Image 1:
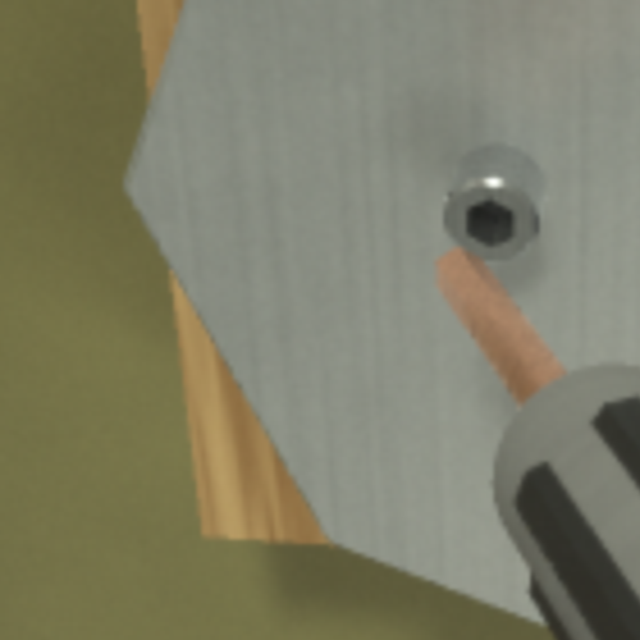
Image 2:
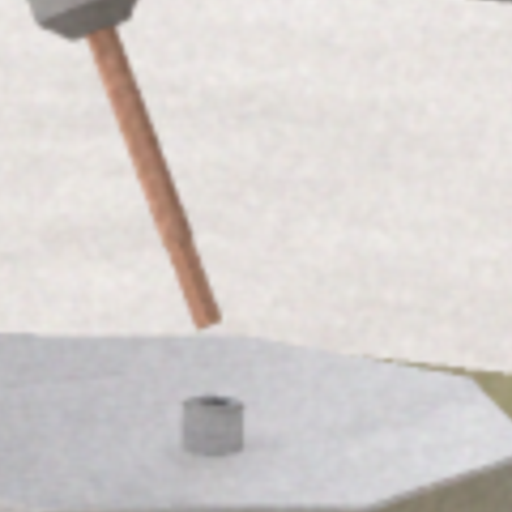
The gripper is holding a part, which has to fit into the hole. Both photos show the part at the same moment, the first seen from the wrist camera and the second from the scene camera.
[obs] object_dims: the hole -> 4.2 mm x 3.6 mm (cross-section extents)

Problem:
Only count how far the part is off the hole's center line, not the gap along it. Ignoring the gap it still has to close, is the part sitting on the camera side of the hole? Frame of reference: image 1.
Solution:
Yes
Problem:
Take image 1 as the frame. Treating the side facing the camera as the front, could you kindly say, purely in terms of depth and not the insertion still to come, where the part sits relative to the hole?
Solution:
In front of it
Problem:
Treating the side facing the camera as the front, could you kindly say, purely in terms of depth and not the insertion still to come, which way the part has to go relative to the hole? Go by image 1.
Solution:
Toward the back
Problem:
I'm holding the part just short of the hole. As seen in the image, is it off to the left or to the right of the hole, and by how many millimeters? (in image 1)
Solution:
To the left, 1.5 mm
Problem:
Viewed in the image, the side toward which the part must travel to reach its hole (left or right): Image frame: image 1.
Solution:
Right
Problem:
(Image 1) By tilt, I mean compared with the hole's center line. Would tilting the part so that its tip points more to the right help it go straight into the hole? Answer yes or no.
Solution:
yes
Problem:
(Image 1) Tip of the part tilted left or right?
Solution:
Left
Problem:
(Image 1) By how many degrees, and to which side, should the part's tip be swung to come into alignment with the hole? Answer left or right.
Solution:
17 degrees, right
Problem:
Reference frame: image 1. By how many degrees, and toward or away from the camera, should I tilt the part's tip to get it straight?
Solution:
19 degrees, toward the camera.
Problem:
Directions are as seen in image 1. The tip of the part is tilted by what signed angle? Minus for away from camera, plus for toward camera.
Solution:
-19°
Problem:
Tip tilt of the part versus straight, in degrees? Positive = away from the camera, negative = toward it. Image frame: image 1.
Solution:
+19°
